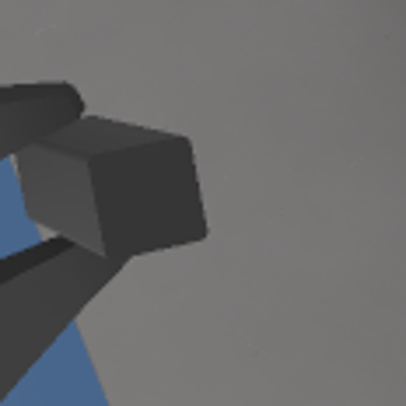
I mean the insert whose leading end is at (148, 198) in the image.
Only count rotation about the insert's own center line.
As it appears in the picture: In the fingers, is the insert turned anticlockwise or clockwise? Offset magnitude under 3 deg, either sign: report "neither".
clockwise
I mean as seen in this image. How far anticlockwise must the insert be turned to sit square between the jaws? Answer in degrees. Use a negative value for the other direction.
20
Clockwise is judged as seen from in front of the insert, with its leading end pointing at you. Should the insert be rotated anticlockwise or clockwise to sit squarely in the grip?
anticlockwise
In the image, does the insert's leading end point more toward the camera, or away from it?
toward
